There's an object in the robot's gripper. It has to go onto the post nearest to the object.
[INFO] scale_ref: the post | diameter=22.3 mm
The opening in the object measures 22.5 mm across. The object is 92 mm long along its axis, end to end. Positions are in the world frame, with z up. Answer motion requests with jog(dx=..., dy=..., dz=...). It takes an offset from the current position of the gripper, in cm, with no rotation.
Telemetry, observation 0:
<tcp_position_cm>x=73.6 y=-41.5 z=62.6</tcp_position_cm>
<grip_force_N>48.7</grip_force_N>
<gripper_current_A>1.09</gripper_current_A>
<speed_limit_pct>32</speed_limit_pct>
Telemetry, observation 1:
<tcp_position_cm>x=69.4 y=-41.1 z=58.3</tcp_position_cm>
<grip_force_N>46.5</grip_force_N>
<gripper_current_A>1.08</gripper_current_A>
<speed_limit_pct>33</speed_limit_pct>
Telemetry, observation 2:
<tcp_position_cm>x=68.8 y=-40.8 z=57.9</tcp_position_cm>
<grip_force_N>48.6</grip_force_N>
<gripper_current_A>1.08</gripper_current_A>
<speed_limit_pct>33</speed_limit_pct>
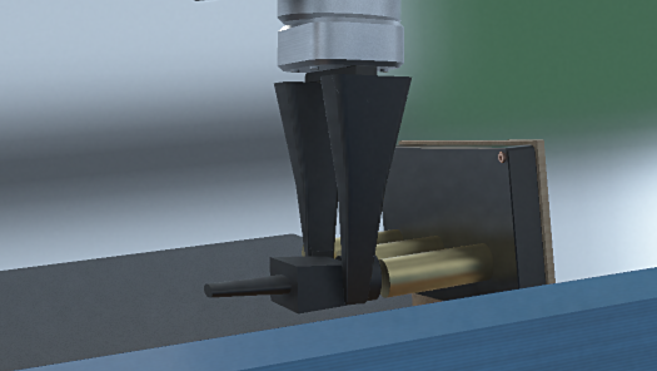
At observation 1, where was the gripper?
x=69.4 y=-41.1 z=58.3
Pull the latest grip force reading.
48.6 N
